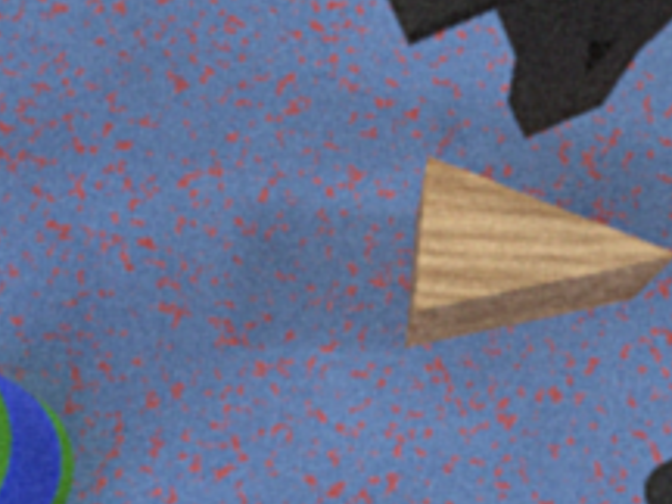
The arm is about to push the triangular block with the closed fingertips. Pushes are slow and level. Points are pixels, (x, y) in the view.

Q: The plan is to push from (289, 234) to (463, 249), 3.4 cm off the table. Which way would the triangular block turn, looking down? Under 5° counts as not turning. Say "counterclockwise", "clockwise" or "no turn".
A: no turn
